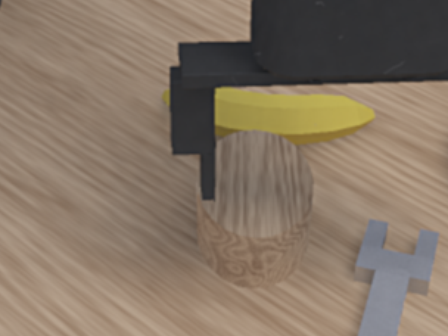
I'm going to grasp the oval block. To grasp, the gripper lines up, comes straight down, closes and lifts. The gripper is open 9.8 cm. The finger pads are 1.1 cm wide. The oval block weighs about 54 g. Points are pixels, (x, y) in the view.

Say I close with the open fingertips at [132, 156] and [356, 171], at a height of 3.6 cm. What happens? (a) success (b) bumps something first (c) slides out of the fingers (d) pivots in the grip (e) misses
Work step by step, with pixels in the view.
Way in: clear.
Between the pads: nothing. They close 0.8 cm short of it.
Answer: e
